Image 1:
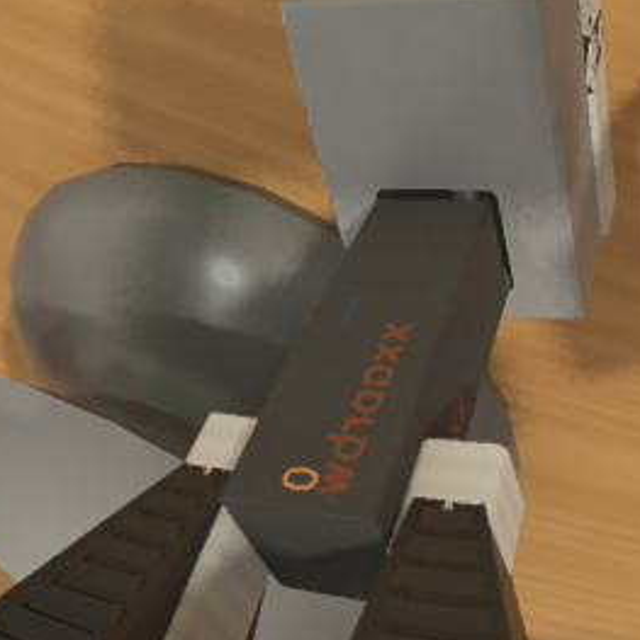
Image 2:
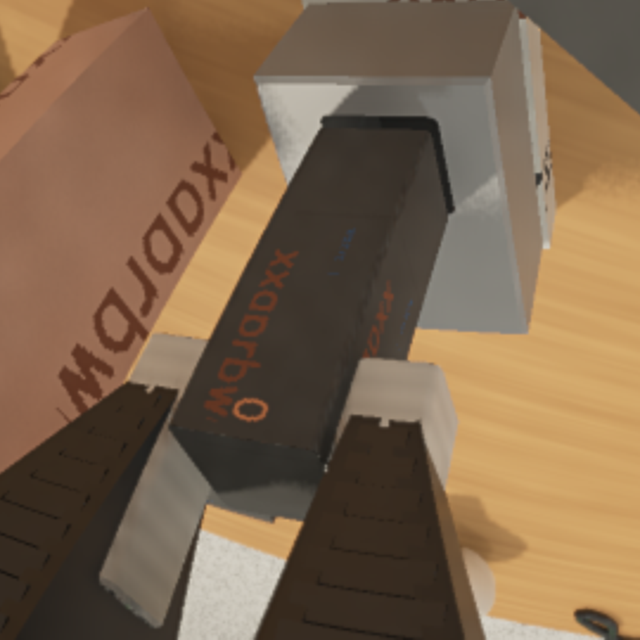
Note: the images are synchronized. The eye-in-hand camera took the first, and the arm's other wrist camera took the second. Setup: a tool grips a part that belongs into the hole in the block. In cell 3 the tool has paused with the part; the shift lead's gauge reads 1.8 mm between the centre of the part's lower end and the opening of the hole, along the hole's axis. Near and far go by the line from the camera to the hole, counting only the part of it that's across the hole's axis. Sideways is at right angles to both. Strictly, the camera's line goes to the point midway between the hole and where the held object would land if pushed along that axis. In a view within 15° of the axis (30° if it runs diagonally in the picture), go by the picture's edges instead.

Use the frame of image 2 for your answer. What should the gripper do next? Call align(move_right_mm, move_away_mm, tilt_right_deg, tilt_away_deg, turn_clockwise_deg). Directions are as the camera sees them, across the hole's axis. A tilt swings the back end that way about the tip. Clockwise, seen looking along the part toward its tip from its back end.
align(0.0, -0.2, 0, 0, 0)
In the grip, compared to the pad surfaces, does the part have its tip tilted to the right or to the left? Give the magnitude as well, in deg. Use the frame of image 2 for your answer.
right, 0.5 degrees
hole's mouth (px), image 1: (445, 242)
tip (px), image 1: (442, 249)
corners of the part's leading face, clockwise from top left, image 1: (373, 198), (490, 200), (509, 297), (400, 293)
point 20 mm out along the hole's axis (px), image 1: (398, 357)
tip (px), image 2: (383, 176)
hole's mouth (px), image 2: (388, 166)
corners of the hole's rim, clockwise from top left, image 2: (318, 114), (437, 116), (456, 215), (345, 210)
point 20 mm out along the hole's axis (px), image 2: (340, 280)
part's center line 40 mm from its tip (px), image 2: (277, 450)
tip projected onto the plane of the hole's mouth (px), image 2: (387, 167)
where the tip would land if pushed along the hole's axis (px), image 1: (446, 240)
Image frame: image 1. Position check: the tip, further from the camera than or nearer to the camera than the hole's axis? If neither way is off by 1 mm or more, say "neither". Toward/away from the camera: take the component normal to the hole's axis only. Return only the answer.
neither
